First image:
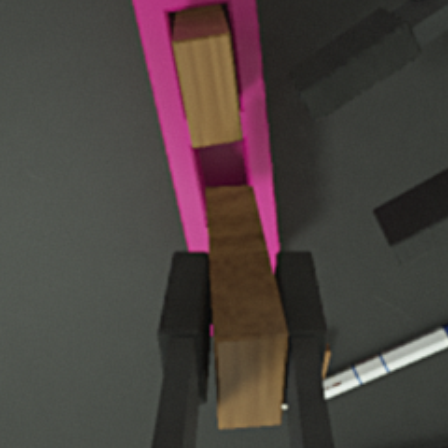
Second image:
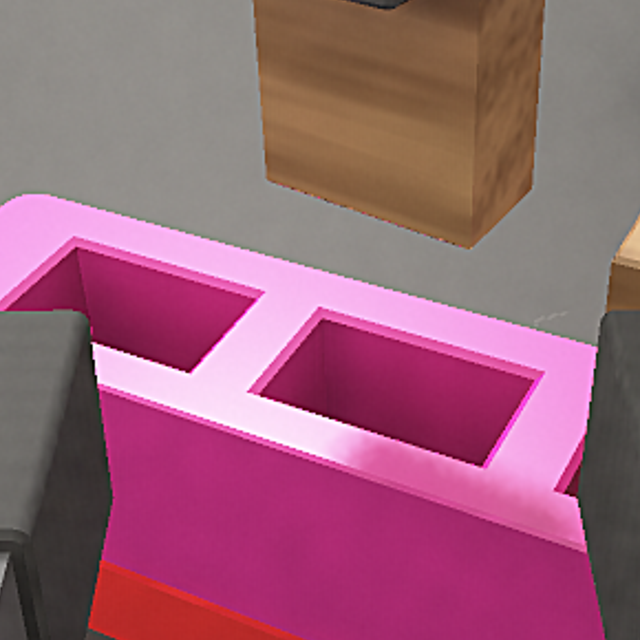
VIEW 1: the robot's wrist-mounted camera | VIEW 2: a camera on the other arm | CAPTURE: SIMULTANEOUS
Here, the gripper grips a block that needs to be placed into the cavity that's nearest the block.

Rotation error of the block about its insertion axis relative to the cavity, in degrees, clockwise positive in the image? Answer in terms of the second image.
+6.8
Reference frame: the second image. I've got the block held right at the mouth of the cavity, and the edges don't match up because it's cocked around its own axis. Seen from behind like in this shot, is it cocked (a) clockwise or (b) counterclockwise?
a
